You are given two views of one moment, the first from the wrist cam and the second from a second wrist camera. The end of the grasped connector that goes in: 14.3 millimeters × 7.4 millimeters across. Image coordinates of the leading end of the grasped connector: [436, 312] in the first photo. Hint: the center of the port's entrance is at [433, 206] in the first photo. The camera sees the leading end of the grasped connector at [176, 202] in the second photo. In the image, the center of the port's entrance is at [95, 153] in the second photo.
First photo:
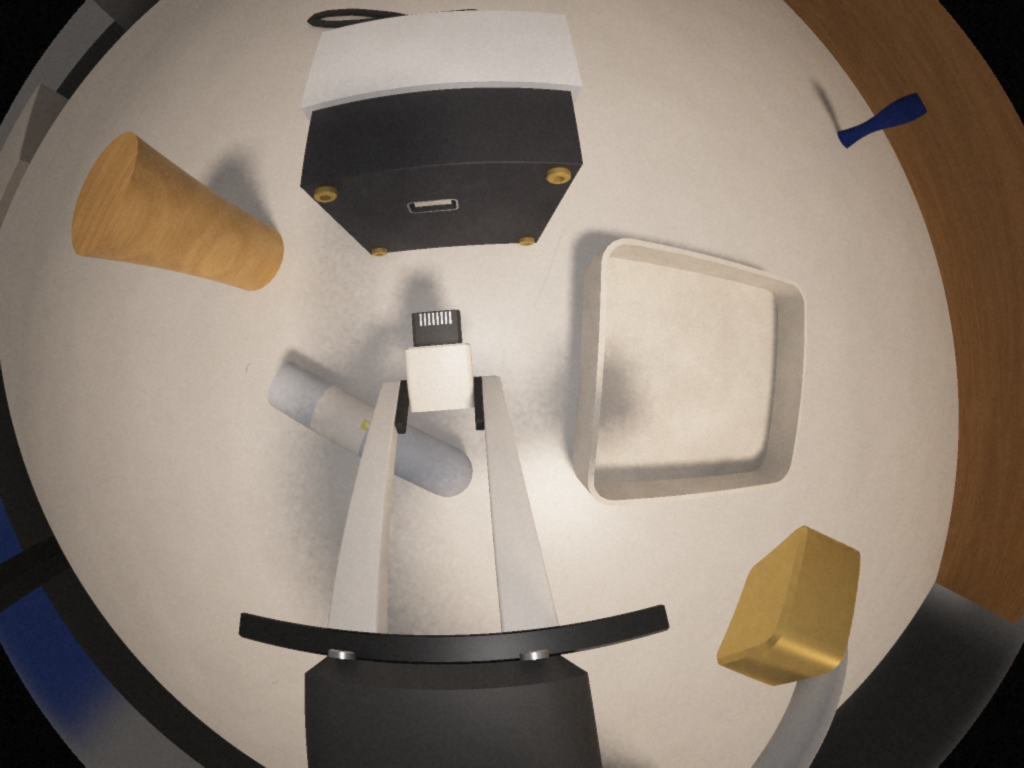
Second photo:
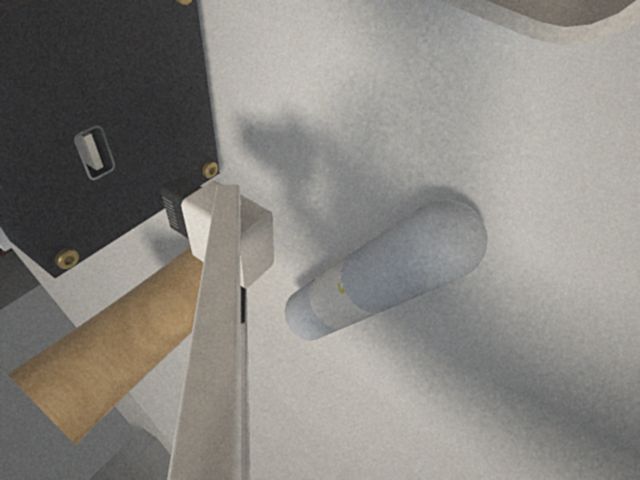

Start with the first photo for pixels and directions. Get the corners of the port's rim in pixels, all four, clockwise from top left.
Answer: [408, 203], [455, 199], [456, 208], [412, 212]

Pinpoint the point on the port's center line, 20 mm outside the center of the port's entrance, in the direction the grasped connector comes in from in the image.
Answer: [434, 265]

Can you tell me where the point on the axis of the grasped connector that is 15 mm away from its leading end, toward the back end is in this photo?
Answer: [439, 362]

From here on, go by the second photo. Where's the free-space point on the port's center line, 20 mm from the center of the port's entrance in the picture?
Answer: [140, 180]

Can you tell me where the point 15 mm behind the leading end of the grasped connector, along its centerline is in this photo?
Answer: [217, 226]

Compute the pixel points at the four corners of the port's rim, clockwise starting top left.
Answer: [75, 137], [99, 126], [114, 167], [91, 179]

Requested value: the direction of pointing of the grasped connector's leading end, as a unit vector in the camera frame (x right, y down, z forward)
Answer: [-0.81, -0.44, 0.38]

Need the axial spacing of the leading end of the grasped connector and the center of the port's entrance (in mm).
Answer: 34.5

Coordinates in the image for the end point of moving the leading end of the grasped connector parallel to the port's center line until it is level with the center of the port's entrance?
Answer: [95, 153]

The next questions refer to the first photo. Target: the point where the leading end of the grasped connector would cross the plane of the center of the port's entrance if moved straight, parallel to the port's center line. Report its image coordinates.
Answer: [432, 206]

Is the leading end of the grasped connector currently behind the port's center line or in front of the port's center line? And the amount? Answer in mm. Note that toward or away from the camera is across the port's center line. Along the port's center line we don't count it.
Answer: 0.1 mm in front

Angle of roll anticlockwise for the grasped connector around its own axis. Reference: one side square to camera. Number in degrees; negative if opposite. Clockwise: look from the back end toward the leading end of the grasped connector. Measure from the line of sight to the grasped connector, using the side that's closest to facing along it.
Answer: +5.8
